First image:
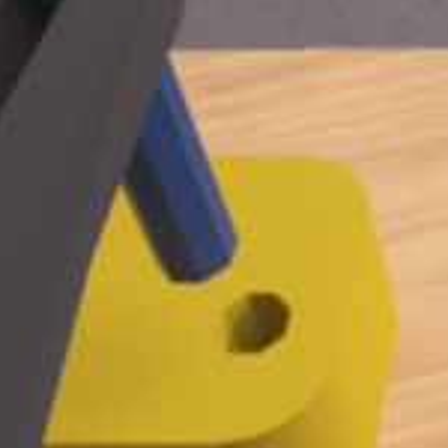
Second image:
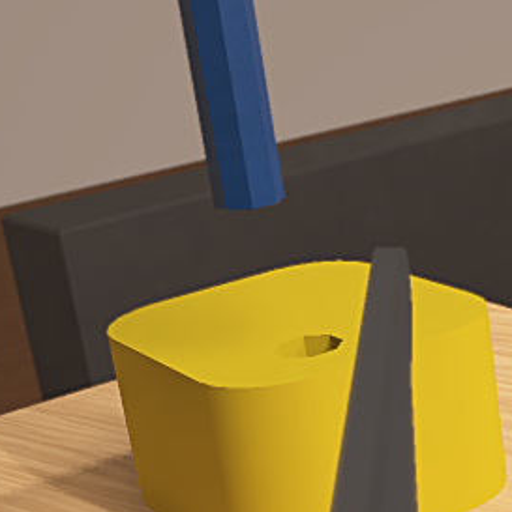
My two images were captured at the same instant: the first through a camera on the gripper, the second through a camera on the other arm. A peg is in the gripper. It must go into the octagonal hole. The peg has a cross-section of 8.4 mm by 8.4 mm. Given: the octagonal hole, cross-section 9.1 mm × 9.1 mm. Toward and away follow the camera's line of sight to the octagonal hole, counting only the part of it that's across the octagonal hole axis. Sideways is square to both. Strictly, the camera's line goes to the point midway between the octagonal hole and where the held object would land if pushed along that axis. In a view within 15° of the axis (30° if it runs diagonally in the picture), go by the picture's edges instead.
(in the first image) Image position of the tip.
[198, 253]

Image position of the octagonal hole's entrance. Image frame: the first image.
[253, 323]

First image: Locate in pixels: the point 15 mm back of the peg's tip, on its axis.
[163, 169]

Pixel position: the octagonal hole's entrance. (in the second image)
[307, 346]

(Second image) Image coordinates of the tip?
[249, 203]

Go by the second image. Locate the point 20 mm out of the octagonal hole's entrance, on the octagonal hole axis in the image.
[285, 206]

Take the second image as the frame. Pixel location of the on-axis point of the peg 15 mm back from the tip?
[230, 89]

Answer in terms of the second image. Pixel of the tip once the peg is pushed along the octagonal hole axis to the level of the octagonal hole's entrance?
[275, 356]

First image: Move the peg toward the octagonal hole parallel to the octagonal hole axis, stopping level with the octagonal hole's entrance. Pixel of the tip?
[242, 357]

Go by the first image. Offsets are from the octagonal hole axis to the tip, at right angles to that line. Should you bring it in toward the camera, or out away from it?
Out away from it

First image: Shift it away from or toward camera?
Away

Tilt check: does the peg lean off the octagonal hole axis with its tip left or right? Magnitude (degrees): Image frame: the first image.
0°
